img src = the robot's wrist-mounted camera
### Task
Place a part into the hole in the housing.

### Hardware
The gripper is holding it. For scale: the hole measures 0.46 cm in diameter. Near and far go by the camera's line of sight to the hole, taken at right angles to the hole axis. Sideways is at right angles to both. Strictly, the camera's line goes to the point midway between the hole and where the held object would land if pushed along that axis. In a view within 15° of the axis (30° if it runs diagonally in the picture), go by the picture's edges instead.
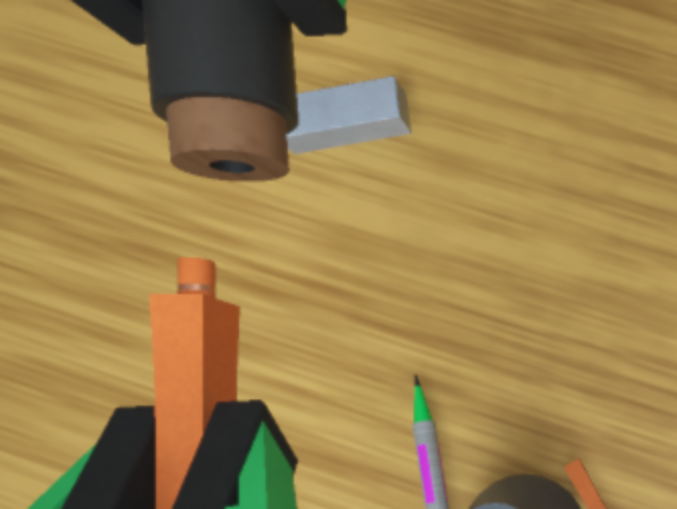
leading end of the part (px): (196, 261)
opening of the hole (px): (232, 166)
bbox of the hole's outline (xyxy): [210, 160, 253, 172]
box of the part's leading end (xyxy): [177, 257, 215, 264]
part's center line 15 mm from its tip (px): (197, 387)
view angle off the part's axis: 78 degrees
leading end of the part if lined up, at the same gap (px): (239, 260)
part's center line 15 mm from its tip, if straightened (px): (207, 387)
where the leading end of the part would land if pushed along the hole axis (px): (188, 165)
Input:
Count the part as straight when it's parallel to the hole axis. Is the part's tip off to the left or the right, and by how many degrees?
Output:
The right, 4°
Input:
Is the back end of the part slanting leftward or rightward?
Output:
It slants leftward.
